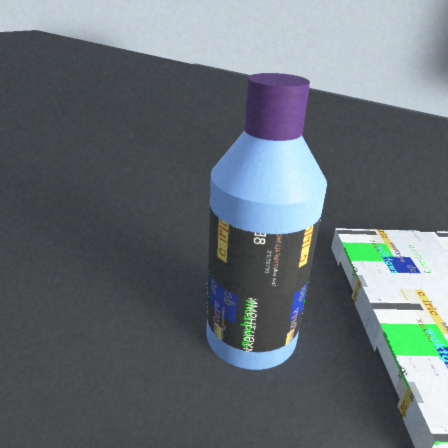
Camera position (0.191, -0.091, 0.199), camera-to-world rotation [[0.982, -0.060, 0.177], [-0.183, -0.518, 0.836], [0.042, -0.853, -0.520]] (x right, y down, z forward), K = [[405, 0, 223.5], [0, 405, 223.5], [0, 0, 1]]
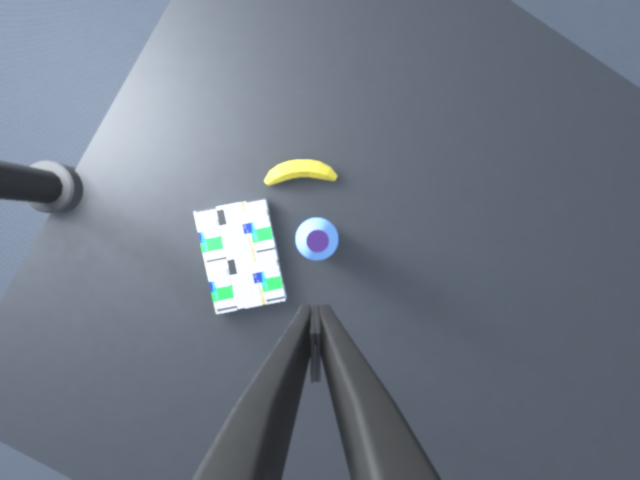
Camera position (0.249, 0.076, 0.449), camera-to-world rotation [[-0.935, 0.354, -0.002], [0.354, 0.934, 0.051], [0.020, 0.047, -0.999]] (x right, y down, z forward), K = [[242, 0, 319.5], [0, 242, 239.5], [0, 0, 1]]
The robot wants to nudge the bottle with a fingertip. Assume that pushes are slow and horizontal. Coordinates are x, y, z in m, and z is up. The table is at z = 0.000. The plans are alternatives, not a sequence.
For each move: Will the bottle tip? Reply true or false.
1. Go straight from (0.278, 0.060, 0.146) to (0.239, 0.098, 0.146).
true
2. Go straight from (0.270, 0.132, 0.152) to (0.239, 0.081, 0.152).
true
